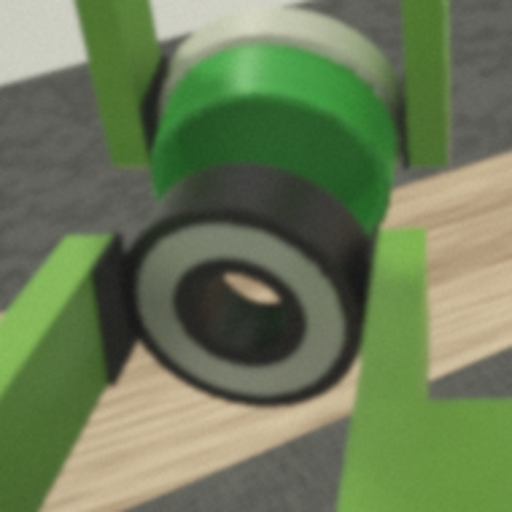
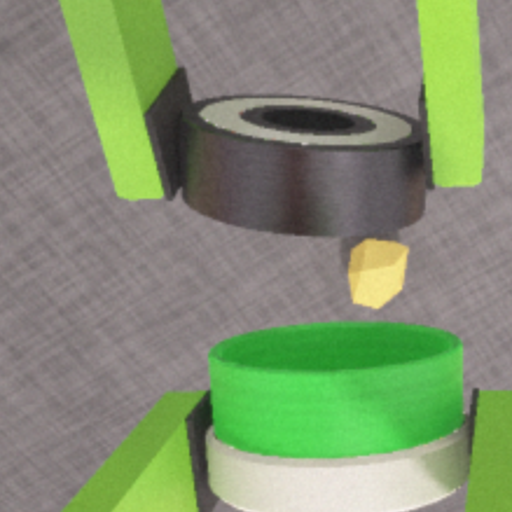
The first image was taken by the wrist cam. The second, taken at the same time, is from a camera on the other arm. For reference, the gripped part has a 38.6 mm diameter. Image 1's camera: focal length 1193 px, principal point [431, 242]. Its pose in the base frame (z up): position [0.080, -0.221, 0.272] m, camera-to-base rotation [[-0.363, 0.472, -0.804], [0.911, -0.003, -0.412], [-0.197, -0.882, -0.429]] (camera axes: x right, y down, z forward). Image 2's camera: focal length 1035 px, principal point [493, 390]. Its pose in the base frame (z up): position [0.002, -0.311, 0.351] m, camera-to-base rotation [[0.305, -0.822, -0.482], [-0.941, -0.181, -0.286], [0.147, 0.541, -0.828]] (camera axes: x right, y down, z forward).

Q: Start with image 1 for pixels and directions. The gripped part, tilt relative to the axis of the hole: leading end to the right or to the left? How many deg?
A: Right, 10 degrees

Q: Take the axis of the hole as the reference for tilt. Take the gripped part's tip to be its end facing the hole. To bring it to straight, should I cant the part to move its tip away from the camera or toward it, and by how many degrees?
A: Tip toward the camera, 9°

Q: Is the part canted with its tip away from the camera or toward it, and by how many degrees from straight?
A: Tip away from the camera, 9°

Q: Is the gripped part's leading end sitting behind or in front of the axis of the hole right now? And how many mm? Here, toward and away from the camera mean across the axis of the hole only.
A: In front, 7 mm

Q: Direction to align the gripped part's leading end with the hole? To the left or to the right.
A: Left
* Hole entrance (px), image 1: [271, 188]
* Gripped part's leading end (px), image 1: [263, 266]
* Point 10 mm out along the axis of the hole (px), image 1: [263, 228]
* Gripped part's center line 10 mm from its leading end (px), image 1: [244, 303]
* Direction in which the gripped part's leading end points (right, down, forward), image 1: [0.17, -0.56, 0.81]
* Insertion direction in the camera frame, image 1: [0.03, -0.71, 0.70]
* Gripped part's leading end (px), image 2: [305, 199]
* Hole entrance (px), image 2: [337, 343]
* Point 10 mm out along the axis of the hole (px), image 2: [334, 286]
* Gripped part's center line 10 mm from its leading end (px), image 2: [308, 137]
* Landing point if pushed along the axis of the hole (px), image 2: [314, 351]
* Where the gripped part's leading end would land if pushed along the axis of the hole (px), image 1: [282, 162]
